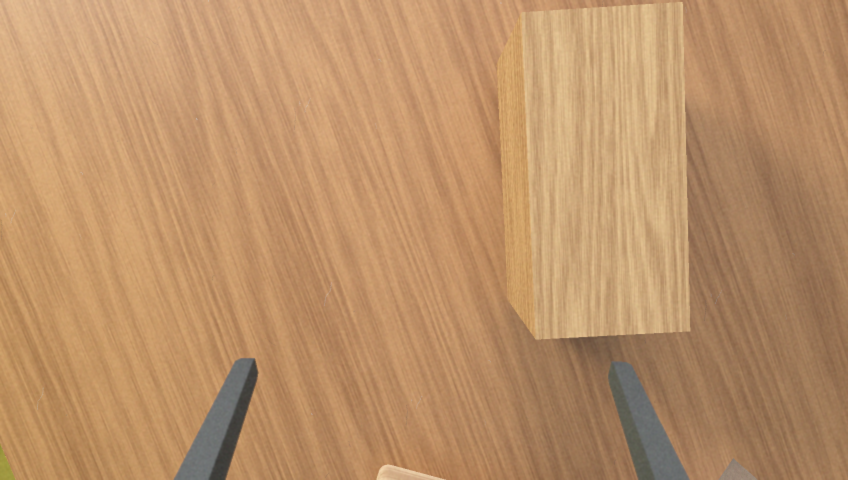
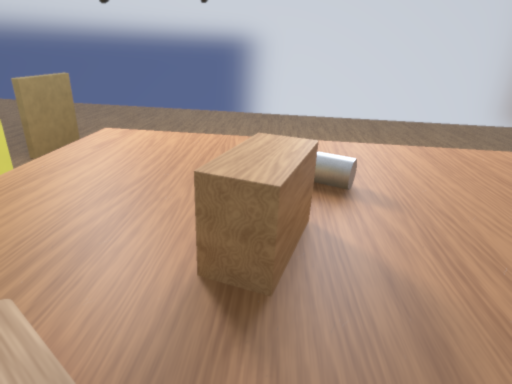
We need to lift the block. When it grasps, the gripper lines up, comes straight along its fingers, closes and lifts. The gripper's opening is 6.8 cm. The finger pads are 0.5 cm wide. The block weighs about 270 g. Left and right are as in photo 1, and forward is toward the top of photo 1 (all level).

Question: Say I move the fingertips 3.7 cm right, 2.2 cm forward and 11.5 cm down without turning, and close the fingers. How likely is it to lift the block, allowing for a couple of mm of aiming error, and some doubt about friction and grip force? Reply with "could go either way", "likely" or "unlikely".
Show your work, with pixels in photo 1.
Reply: Open fingertips: (441, 222) and (617, 223)
Their height above the table: 5.1 cm
Way in: a finger hits the block at (647, 274).
Answer: unlikely

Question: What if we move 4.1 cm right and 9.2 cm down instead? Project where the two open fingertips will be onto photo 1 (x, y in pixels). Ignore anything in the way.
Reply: (453, 289) and (648, 290)

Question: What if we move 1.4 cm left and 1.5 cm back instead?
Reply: (187, 440) and (535, 445)

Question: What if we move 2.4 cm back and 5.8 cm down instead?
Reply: (318, 387) and (547, 389)
